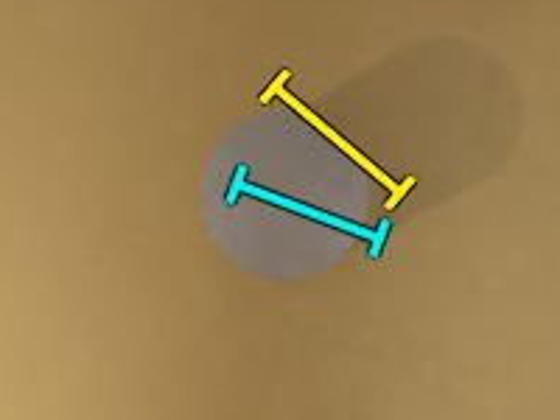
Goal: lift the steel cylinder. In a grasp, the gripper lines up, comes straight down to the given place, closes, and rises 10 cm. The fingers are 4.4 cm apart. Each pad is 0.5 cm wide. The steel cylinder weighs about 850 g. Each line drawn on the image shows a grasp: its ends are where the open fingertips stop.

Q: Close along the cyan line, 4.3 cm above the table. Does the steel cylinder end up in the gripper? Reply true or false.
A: false
